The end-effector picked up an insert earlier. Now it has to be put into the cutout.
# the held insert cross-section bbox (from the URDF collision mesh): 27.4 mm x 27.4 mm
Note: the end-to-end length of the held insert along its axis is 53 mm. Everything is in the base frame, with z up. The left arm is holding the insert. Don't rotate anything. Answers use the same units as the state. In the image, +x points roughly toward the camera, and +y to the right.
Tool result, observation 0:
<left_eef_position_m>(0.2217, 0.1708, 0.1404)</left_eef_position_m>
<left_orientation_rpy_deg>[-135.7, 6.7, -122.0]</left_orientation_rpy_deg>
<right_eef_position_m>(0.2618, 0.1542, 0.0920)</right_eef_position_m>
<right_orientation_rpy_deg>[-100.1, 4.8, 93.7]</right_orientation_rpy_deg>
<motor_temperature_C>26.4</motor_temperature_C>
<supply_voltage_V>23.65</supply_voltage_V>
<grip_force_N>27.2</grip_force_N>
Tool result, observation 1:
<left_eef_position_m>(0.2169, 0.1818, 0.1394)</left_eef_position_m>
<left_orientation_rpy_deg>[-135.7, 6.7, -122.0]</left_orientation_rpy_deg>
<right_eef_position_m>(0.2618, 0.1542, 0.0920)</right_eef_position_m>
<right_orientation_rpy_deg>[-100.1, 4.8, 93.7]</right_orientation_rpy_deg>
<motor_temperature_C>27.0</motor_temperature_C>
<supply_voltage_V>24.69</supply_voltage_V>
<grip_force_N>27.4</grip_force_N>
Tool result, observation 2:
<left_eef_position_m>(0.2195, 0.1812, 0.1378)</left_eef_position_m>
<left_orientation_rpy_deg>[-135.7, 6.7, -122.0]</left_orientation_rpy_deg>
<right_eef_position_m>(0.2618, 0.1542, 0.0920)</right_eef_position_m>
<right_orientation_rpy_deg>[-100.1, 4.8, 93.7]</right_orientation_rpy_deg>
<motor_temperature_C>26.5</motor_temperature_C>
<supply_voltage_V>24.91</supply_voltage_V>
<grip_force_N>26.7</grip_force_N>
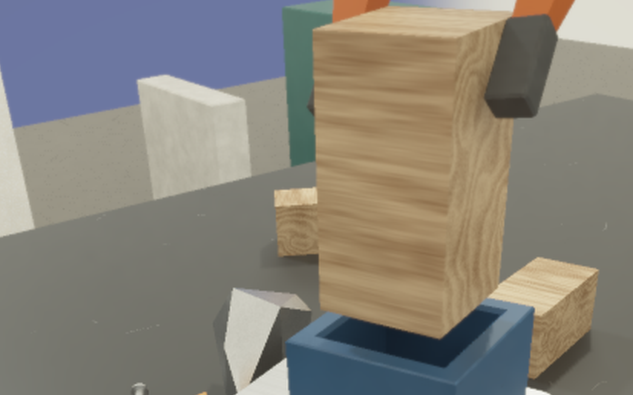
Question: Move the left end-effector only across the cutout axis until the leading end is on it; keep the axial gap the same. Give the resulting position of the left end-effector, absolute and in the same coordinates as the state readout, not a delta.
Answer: (0.2184, 0.1818, 0.1378)
